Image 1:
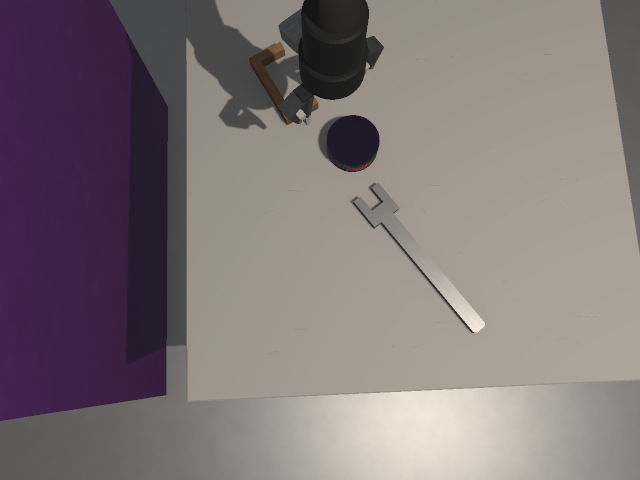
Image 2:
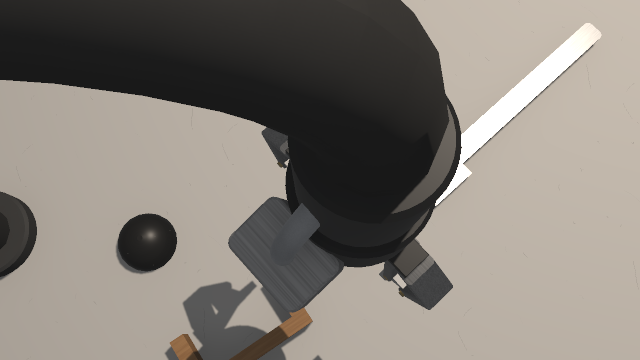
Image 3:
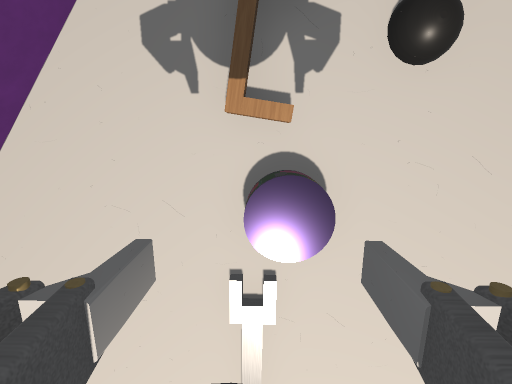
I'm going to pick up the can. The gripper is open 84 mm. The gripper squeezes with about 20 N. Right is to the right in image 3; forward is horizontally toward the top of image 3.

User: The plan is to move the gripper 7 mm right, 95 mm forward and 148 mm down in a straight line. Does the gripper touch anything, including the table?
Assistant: No.
